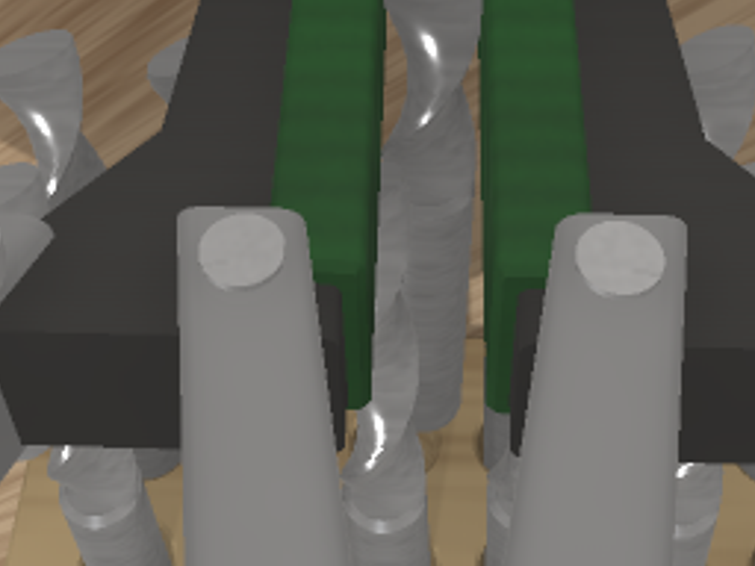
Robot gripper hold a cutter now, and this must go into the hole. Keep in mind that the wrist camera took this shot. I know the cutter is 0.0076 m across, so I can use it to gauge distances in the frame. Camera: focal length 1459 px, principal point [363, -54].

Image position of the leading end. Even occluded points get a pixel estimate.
[421, 399]
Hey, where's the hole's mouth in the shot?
[394, 440]
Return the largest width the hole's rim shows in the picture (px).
85 px
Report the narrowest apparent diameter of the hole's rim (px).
79 px
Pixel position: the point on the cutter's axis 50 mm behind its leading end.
[430, 55]
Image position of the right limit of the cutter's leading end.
[453, 398]
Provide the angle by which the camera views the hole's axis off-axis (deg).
28°
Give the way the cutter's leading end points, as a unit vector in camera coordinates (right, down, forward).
[0.02, 0.72, 0.70]
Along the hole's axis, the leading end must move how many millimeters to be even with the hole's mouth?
11.2 mm
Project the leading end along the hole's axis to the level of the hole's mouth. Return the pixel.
[424, 455]
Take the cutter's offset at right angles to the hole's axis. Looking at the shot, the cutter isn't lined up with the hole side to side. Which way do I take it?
Left
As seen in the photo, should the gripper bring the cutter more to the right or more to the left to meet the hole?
It should bring it more to the left.
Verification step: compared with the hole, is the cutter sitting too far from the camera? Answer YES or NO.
NO
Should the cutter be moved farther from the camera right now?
Yes
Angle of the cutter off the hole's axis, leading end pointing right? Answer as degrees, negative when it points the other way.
-2
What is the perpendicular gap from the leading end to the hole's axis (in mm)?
3.5 mm
